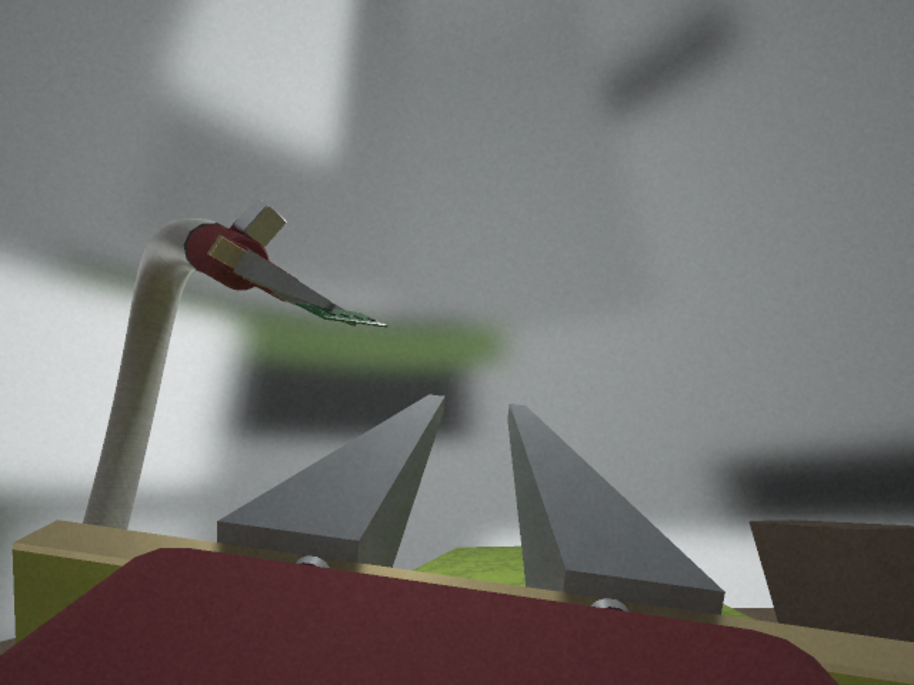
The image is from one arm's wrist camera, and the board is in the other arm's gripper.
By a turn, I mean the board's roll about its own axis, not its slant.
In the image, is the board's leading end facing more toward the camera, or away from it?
toward
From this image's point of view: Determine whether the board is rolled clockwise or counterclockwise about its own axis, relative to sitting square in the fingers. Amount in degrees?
18° counterclockwise
